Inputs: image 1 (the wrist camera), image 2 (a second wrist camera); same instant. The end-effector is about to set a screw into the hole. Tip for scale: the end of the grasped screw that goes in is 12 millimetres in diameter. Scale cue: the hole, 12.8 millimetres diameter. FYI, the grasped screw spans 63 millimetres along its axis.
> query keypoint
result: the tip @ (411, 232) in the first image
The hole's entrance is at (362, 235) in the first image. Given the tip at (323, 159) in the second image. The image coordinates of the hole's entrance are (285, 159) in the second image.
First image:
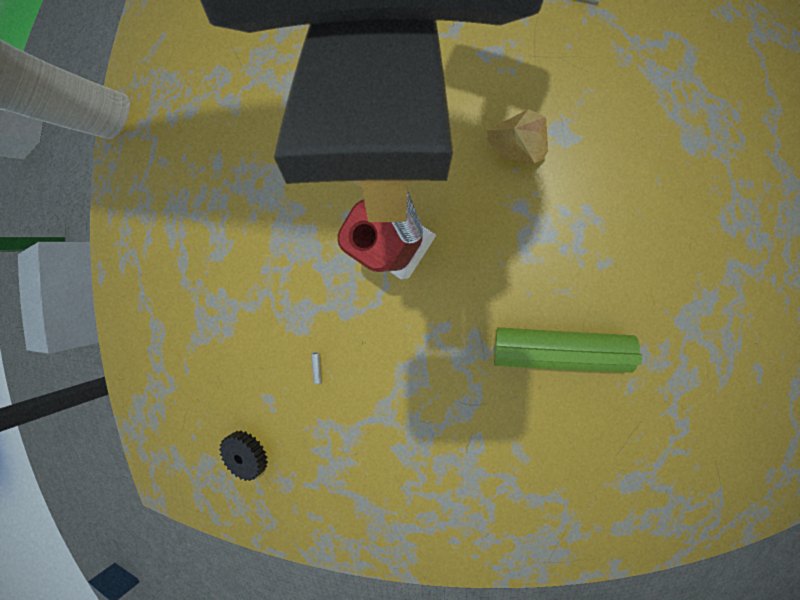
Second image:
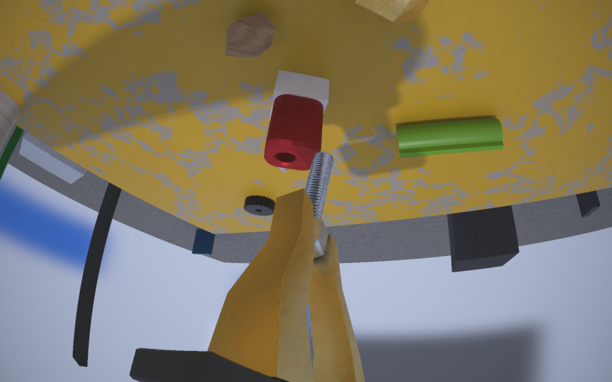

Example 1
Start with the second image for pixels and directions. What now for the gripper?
Tilt the screw's tail end 8.8° right and 18.9° away from the camera, pivoting on its tip. Move the screw 23.3 mm left and 11.8 mm away from the camera. Then slide it straight in.

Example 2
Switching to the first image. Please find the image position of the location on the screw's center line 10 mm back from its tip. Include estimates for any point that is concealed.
(406, 223)

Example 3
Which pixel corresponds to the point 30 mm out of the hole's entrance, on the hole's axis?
(339, 230)

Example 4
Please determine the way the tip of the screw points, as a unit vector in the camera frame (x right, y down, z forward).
[0.23, 0.27, 0.94]

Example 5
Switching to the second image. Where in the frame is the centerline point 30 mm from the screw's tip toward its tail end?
(314, 194)

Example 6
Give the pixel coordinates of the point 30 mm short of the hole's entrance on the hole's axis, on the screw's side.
(279, 202)

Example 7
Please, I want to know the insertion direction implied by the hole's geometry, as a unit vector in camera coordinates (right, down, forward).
[0.08, -0.90, 0.43]

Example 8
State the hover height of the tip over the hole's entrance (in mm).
4.5 mm

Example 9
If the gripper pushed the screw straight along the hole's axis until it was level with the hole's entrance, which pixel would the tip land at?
(324, 152)

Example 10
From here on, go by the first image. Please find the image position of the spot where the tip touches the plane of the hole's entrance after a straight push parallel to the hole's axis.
(413, 233)
